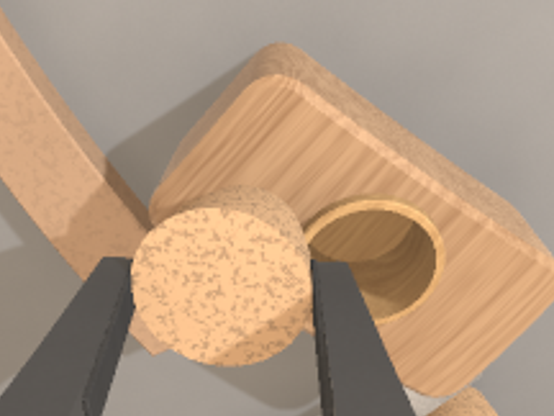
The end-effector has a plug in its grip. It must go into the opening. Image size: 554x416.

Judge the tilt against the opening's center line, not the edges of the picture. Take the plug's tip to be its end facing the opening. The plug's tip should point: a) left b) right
a
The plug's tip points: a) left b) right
b
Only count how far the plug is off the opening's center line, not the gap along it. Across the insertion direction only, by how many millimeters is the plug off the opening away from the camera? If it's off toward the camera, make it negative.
-8.2 mm
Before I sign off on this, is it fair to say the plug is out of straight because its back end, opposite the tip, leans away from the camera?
No
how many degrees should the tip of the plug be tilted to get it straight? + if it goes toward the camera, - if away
+8.9°
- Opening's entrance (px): [369, 268]
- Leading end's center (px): [244, 239]
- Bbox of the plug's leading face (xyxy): [187, 185, 302, 289]
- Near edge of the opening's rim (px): [368, 209]
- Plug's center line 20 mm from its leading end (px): [223, 282]
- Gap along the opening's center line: 1.8 mm
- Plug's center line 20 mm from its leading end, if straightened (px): [234, 301]
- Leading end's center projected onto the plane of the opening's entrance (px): [244, 234]
